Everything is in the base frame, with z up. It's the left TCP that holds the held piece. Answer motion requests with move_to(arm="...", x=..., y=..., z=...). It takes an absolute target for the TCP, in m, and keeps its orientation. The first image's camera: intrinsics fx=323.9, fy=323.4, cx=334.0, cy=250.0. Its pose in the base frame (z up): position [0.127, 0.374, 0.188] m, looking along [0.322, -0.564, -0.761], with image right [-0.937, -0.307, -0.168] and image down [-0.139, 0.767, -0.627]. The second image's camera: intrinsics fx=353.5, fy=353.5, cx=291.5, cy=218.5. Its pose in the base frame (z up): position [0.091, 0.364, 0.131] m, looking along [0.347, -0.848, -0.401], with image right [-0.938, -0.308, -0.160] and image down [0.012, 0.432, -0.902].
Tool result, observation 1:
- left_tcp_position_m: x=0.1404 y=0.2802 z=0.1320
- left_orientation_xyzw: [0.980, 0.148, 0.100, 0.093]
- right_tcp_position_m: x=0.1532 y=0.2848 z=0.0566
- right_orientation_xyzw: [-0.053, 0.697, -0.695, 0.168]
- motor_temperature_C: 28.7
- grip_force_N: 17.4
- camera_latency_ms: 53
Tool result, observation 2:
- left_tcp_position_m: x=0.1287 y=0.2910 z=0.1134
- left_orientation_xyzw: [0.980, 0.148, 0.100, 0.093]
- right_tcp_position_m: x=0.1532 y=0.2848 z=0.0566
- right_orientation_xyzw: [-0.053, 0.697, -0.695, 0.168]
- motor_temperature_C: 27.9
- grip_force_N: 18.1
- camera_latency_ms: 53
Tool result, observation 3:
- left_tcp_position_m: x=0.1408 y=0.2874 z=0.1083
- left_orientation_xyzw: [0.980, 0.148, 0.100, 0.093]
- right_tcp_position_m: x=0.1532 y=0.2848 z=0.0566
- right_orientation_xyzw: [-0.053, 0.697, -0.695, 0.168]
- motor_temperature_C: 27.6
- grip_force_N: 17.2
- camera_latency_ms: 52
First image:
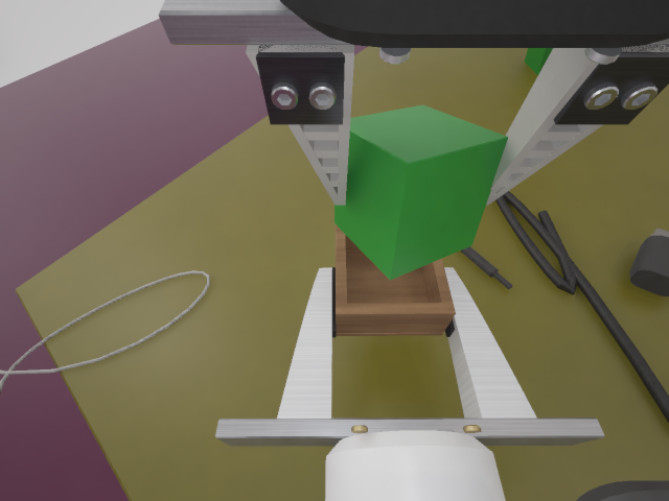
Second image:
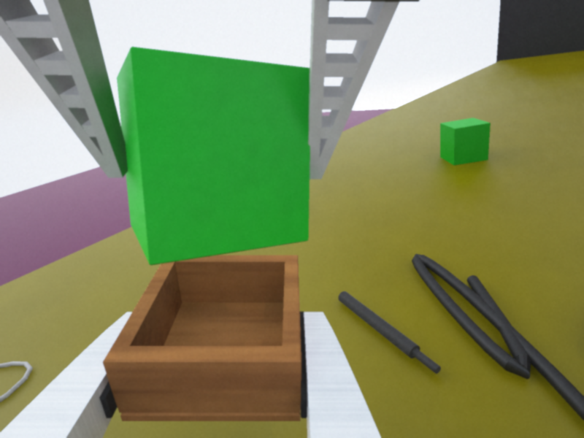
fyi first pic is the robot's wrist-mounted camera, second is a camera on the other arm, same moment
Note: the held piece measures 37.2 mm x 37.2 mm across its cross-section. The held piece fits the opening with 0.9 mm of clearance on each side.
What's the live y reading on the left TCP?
0.2874
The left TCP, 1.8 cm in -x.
move_to(arm="left", x=0.1228, y=0.2874, z=0.1083)
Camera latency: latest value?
52 ms
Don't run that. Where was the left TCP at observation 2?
x=0.1287 y=0.2910 z=0.1134
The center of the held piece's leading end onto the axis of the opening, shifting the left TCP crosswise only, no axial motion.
move_to(arm="left", x=0.1422, y=0.2854, z=0.1085)
